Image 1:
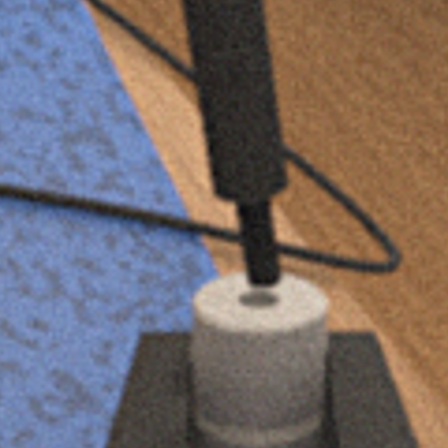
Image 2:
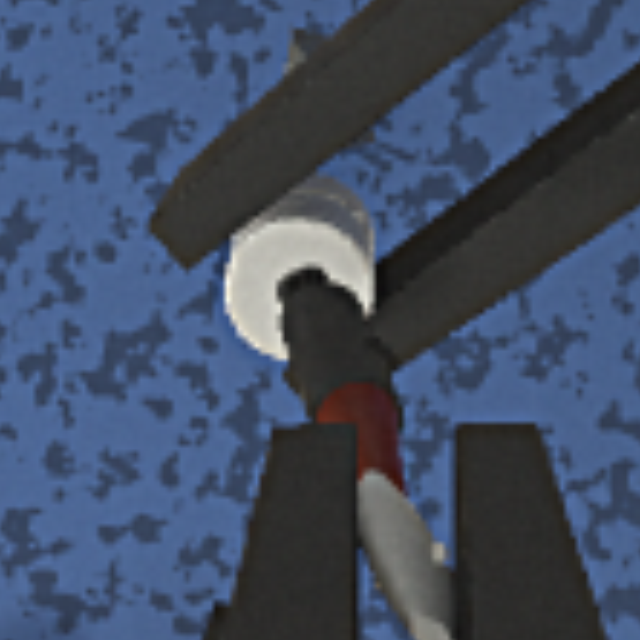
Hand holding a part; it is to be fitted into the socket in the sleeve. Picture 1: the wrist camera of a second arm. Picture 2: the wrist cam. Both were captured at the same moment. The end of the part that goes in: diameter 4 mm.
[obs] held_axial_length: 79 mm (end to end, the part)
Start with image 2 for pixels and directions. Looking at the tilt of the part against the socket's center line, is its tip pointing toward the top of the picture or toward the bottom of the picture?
Up
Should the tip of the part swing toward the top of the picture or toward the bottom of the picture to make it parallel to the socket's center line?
Down
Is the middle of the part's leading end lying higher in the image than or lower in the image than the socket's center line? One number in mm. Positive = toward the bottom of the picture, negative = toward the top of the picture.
-1.6
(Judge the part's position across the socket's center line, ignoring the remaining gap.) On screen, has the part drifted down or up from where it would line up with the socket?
Up
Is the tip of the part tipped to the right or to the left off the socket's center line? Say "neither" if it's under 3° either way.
Left
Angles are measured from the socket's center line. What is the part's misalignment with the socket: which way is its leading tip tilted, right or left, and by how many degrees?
Left, 8 degrees
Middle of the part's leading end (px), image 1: (264, 281)
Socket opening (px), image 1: (259, 299)
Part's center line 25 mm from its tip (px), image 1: (232, 64)
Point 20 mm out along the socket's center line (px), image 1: (260, 127)
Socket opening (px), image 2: (299, 291)
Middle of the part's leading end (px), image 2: (309, 283)
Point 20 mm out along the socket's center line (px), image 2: (293, 346)
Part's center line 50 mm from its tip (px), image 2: (377, 479)
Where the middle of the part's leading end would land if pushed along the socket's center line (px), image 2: (310, 275)
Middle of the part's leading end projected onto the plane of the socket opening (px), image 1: (264, 307)
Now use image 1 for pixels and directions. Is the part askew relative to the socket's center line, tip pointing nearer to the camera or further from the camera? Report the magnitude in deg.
Further, 3°
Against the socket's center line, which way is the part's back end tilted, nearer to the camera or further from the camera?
Nearer
